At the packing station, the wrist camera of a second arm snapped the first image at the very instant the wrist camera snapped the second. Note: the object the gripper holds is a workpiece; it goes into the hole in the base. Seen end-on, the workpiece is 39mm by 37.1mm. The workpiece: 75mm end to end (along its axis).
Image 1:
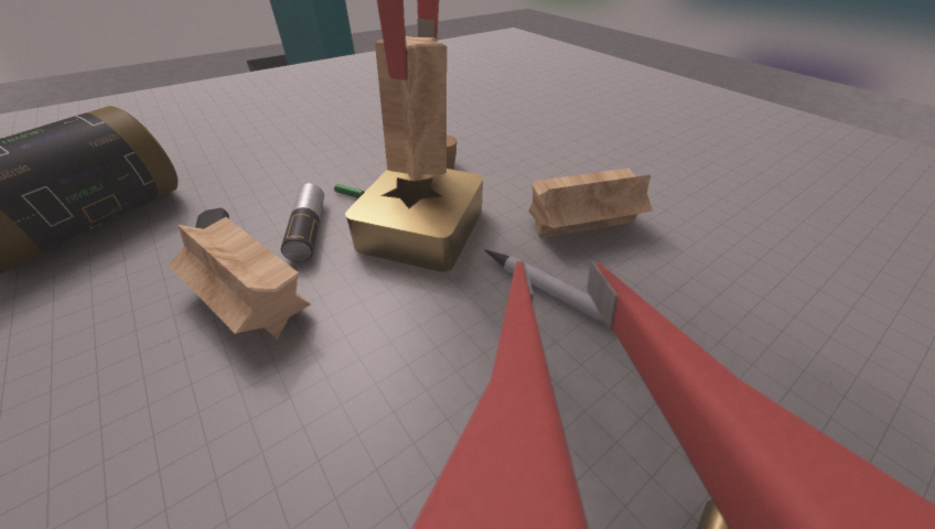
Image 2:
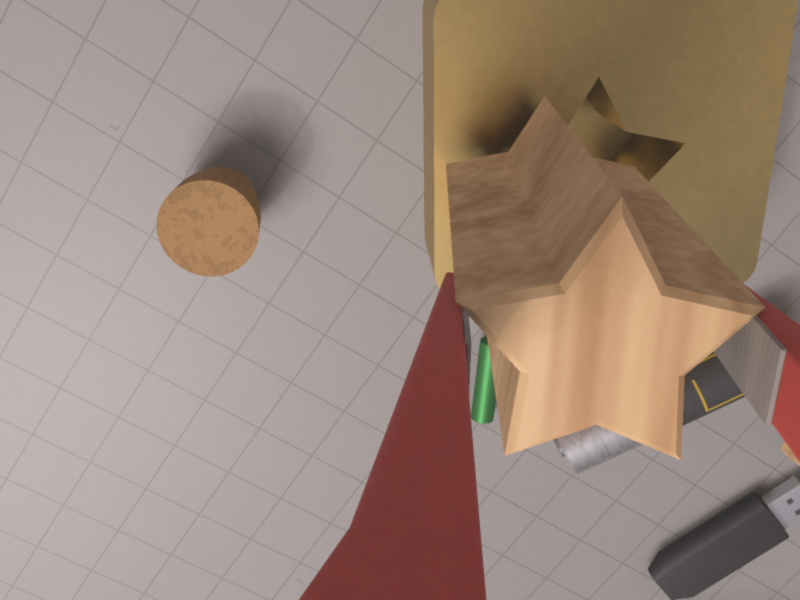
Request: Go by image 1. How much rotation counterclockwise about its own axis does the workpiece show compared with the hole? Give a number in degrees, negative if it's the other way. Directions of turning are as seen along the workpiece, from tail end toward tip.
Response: -2

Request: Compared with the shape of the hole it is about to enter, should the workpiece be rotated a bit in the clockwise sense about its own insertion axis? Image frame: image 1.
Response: No

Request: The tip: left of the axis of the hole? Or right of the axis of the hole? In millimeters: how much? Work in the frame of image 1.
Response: 5.2 mm right

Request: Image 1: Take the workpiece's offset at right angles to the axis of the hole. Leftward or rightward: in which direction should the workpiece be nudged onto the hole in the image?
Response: Leftward

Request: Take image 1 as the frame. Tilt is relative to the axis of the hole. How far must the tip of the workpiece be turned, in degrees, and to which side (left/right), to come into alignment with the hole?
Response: 3 degrees, right

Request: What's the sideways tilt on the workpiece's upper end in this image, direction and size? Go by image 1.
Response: Right, 3°

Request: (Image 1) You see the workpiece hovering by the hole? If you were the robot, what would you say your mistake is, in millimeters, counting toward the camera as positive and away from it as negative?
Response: -13.0 mm

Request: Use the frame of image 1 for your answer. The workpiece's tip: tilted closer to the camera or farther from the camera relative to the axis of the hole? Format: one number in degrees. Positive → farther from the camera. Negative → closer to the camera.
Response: -5

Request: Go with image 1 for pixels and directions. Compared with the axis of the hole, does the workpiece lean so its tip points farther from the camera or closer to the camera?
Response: Closer
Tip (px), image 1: (418, 169)
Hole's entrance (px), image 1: (412, 190)
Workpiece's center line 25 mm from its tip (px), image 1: (416, 131)
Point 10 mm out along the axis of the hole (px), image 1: (410, 177)
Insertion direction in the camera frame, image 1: [-0.02, 0.72, 0.69]
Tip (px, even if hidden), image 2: (537, 193)
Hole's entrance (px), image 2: (591, 176)
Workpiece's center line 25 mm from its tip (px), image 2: (553, 230)
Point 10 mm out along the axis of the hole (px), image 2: (604, 188)
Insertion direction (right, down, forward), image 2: [-0.06, -0.39, 0.92]
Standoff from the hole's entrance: 8.4 mm
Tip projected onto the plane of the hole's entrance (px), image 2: (529, 183)
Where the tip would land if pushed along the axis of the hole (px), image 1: (419, 180)

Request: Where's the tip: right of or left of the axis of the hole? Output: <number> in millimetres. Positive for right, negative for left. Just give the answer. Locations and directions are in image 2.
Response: -13.9
